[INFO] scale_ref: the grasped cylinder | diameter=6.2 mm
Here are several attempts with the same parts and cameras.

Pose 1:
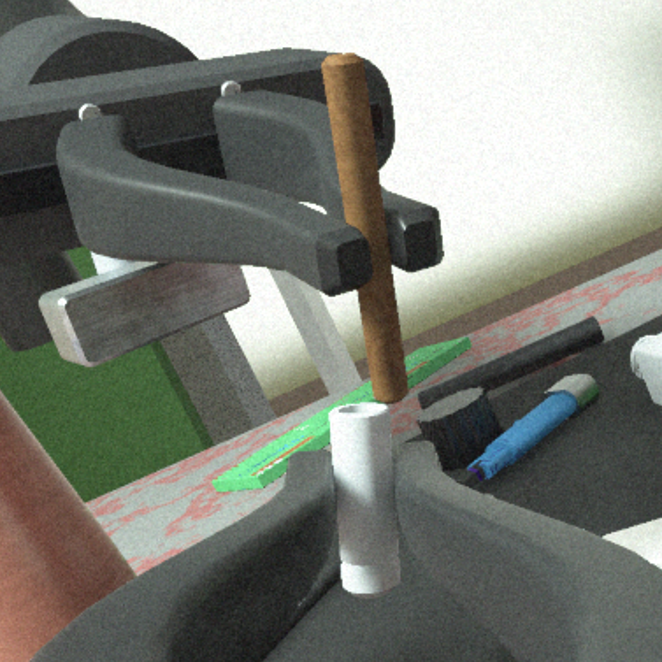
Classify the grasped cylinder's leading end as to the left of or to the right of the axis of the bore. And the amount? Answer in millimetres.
Right, 6 mm
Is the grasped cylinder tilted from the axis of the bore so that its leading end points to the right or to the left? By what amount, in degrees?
Right, 4°
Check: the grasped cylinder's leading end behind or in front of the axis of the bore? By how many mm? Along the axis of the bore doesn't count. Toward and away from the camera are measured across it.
0 mm

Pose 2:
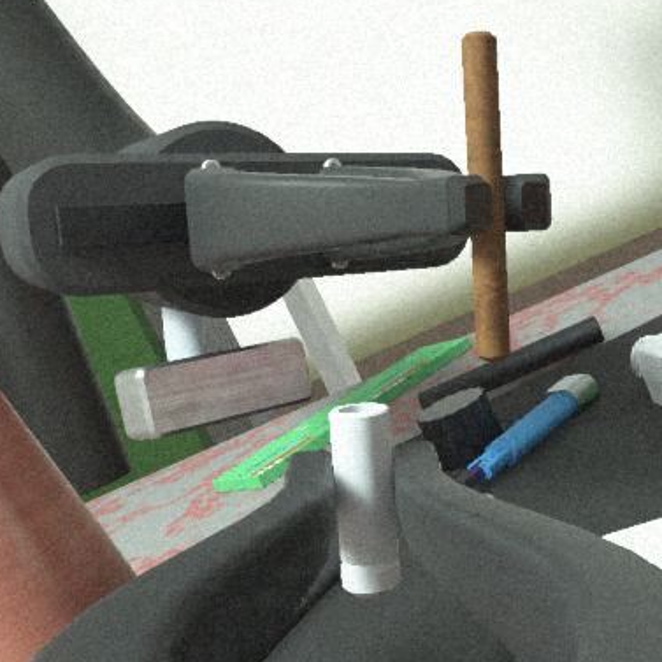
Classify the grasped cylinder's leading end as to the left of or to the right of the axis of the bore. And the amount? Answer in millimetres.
Right, 24 mm
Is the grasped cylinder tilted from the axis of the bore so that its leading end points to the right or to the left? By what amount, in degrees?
0°
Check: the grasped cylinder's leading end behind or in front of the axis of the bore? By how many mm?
Behind, 8 mm

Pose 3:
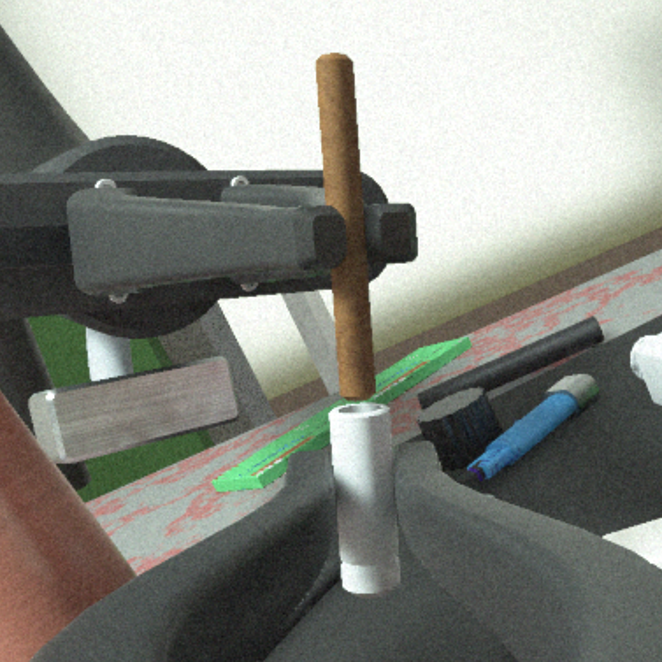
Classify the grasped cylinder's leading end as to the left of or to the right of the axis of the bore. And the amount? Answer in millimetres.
0 mm
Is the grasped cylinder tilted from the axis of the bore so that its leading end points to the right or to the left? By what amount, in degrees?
0°
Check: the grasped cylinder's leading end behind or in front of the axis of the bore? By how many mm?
0 mm
